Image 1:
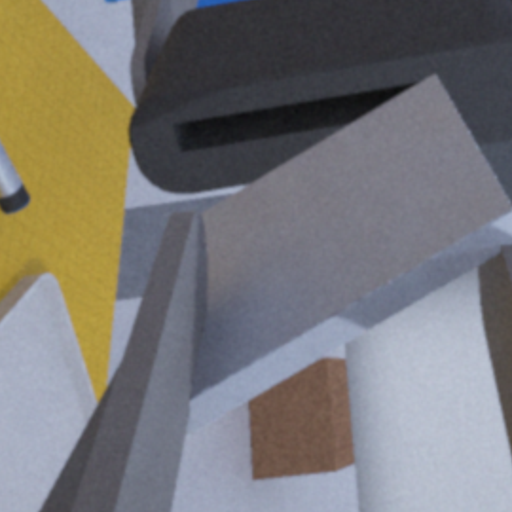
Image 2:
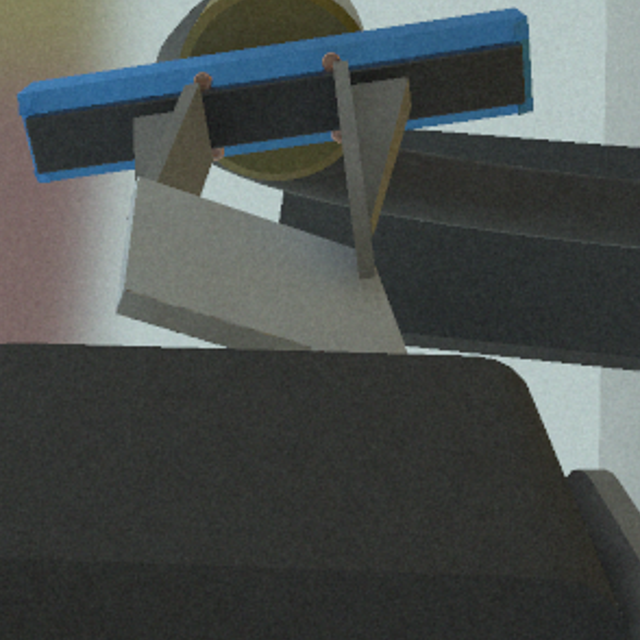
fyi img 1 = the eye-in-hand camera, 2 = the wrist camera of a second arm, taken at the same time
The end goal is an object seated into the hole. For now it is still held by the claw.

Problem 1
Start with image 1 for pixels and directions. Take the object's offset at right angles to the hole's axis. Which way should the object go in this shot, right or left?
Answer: It should go left.
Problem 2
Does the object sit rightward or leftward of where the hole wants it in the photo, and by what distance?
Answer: Rightward, 2.2 mm
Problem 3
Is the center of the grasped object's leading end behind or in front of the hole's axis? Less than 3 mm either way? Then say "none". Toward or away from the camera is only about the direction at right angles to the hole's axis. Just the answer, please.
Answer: none
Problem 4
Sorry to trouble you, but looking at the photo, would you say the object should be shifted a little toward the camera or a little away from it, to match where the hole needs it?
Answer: away
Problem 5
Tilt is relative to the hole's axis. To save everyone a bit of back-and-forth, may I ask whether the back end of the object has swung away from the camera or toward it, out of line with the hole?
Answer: Toward
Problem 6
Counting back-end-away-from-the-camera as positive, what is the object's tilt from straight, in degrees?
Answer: -5 degrees
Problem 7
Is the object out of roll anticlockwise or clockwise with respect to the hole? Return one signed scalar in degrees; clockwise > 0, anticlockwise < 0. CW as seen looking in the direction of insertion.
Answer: -20
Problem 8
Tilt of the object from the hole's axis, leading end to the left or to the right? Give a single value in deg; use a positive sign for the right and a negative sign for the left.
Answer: -5
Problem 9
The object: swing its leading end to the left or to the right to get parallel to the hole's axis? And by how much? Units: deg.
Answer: Right, 5°
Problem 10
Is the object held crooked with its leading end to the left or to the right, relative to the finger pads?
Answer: Left
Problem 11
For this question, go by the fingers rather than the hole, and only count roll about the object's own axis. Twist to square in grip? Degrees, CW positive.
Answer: +30°
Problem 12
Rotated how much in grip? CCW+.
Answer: +30°
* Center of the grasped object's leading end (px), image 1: [318, 156]
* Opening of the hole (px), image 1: [307, 116]
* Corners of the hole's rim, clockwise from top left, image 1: [171, 124], [437, 78], [441, 108], [180, 152]
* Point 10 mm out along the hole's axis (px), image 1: [305, 143]
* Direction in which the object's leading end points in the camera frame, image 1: [-0.15, -0.33, 0.93]
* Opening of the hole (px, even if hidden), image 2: [284, 407]
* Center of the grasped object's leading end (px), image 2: [270, 348]
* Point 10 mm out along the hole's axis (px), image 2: [285, 372]
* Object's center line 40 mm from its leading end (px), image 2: [254, 237]
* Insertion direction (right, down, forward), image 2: [-0.04, 0.39, -0.92]
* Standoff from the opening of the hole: 16.2 mm
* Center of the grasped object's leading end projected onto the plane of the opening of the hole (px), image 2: [266, 402]
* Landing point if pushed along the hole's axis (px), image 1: [320, 111]
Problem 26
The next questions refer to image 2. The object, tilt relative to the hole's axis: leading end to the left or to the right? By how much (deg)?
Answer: Right, 6°
